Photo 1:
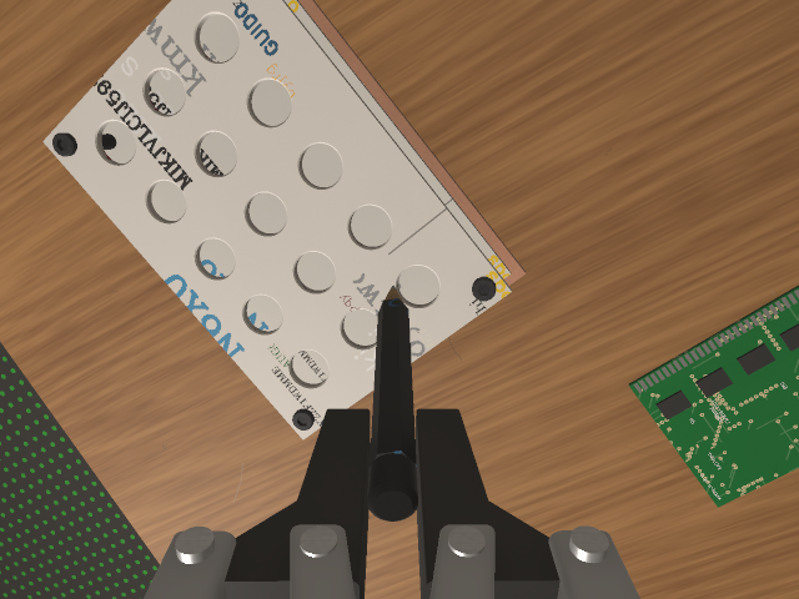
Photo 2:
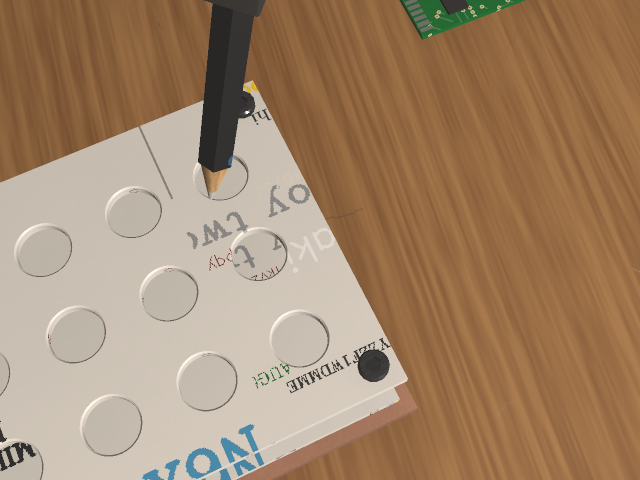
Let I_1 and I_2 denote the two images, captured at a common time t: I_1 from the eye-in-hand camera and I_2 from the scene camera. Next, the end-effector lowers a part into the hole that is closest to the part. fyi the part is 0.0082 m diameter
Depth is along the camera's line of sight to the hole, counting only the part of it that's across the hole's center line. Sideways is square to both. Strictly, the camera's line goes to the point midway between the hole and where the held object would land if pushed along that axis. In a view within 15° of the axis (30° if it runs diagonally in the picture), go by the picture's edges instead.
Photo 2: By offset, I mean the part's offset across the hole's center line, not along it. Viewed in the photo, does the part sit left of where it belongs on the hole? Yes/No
Yes
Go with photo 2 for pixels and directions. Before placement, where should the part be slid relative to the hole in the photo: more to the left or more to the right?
It should be slid more to the right.
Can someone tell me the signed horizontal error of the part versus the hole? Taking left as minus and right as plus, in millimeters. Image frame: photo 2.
-3.5 mm
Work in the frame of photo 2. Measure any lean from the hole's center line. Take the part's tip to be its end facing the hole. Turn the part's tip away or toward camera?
away
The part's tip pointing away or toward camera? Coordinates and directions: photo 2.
toward
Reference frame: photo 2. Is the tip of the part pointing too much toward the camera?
Yes
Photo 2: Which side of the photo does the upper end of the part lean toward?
The right.
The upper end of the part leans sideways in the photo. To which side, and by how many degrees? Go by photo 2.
Right, 11°
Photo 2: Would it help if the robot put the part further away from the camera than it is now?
Yes
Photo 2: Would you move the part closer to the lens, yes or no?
No
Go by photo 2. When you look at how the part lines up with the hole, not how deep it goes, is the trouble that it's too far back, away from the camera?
No
